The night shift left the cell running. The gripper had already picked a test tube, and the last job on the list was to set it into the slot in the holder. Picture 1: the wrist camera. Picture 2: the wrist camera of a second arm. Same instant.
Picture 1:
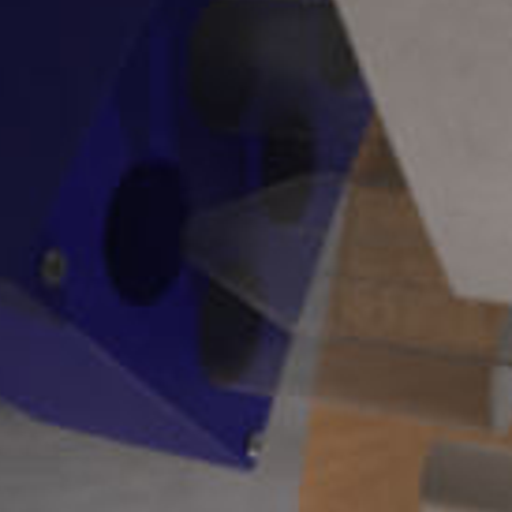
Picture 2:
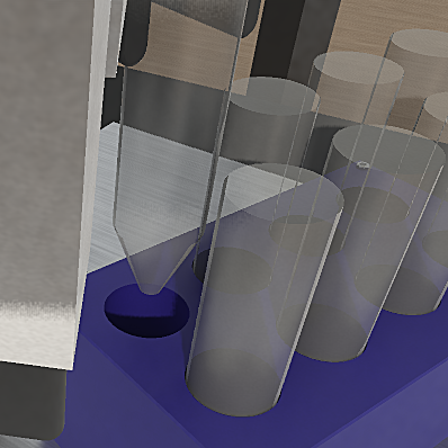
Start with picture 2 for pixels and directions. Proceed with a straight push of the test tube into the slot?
Yes. It's lined up and straight, so guide it straight in.
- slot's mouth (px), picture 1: (149, 231)
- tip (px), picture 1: (190, 237)
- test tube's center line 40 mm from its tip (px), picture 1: (397, 265)
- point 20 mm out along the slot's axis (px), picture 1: (242, 243)
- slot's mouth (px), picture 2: (146, 309)
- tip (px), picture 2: (150, 288)
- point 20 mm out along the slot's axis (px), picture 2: (153, 258)
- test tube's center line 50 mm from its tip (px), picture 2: (169, 138)
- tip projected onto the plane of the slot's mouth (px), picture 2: (147, 310)
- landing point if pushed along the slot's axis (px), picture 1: (150, 232)
